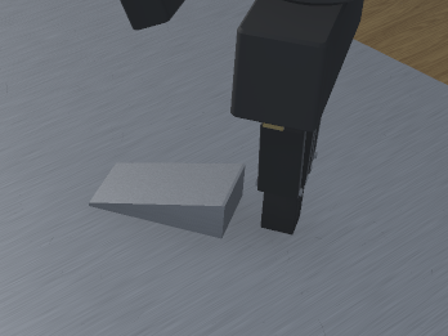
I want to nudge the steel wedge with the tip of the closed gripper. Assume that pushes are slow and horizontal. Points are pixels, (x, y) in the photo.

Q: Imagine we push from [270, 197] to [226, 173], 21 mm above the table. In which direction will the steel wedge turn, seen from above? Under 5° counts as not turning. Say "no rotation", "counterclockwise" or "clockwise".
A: counterclockwise
